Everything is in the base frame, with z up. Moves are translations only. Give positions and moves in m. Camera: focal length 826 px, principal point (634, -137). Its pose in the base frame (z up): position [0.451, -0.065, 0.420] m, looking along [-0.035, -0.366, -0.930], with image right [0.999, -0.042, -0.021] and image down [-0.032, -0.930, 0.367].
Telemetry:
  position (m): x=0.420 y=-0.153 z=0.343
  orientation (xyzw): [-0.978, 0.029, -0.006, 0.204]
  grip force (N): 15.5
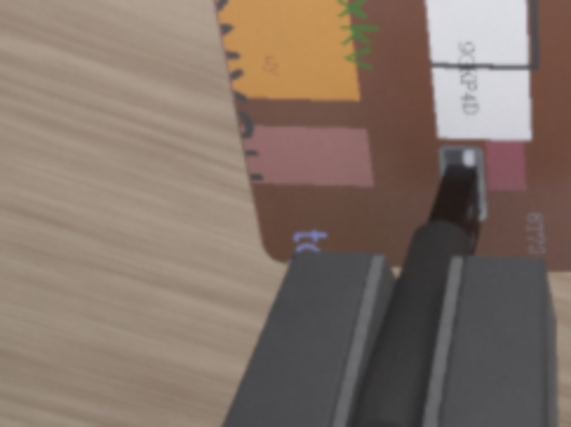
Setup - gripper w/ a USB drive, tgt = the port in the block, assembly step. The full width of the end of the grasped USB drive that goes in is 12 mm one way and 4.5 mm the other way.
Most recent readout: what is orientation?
[-0.978, 0.029, -0.006, 0.204]

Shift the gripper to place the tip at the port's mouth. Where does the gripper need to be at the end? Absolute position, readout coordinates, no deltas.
x=0.420 y=-0.152 z=0.342
